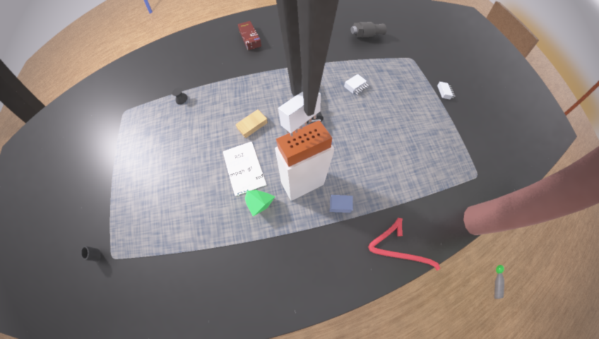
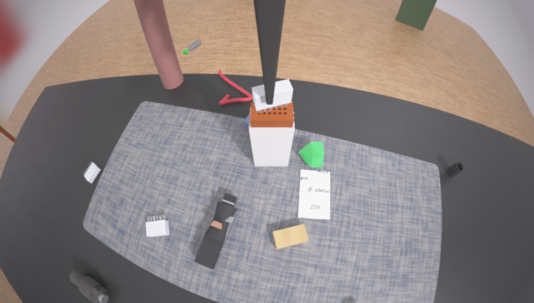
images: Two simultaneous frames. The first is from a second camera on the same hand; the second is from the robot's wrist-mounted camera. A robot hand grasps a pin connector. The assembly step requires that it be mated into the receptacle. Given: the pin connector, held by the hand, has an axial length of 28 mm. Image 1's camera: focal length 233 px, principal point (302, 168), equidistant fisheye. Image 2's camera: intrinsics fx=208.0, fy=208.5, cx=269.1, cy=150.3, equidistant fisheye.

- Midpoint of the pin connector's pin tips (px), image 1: (301, 124)
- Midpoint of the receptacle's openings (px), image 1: (304, 138)
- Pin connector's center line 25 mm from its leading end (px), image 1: (300, 102)
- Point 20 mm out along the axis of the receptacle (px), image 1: (303, 122)
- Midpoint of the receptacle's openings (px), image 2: (271, 110)
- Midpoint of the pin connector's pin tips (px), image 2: (272, 106)
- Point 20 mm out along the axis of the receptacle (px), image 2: (272, 98)
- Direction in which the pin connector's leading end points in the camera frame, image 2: [0.00, 0.36, 0.93]
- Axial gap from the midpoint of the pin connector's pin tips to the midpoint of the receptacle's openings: 13.2 mm
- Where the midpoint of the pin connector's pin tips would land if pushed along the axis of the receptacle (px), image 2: (271, 114)
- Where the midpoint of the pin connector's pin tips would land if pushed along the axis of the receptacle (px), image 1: (301, 134)
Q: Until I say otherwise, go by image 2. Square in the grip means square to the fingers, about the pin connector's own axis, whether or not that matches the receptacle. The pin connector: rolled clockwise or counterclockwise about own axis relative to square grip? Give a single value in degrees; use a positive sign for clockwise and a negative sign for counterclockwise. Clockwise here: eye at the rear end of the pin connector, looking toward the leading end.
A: -16
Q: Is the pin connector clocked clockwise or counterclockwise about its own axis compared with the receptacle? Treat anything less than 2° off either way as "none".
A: Counterclockwise
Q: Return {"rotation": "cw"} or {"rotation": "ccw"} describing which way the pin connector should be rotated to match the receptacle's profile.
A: {"rotation": "cw"}
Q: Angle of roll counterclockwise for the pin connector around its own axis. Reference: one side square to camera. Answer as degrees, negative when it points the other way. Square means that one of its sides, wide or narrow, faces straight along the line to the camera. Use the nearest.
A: 18
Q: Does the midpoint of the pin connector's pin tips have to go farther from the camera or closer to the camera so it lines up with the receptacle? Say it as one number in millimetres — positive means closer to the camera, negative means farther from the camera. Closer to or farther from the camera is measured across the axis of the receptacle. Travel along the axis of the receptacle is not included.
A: -3.9
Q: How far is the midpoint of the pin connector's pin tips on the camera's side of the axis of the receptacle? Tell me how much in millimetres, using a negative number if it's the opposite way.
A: 3.9
